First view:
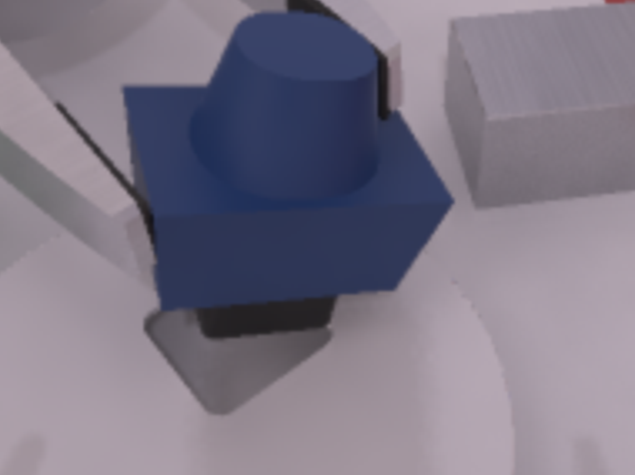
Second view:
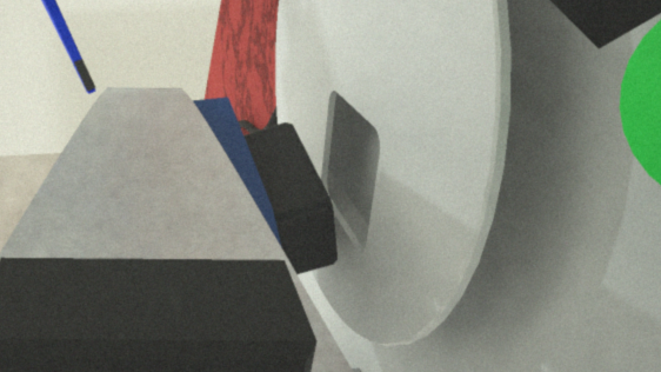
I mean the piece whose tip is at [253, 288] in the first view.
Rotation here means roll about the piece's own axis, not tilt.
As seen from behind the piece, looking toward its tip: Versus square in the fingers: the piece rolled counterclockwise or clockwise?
clockwise
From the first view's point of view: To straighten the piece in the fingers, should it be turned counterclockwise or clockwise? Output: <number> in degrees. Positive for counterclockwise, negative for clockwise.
+21
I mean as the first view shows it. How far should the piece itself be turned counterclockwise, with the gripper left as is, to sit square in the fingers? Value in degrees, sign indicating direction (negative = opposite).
+21
